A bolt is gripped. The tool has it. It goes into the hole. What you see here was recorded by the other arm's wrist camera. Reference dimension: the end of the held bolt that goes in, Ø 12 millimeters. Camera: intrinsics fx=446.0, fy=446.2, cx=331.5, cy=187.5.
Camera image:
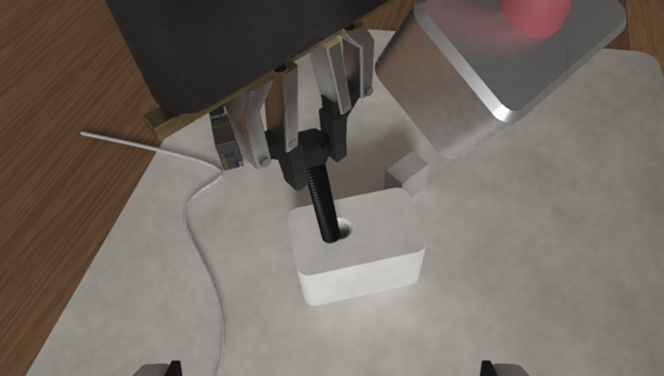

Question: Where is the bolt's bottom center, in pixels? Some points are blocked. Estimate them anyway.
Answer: (331, 236)
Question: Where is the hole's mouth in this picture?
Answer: (339, 228)
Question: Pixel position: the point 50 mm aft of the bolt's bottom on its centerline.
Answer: (316, 176)
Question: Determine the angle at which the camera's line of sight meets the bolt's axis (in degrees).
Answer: 41°
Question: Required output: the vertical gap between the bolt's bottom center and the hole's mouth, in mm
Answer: 5 mm
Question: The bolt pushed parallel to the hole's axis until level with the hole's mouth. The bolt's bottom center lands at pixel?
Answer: (331, 240)
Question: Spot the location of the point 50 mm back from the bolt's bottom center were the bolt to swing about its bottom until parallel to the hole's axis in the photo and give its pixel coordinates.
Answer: (326, 187)
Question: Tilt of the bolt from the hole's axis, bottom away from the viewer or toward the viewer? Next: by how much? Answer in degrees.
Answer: toward, 10°
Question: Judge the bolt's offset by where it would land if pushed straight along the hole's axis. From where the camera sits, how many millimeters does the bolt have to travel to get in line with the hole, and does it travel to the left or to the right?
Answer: 5 mm, to the right
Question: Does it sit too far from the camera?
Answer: No.
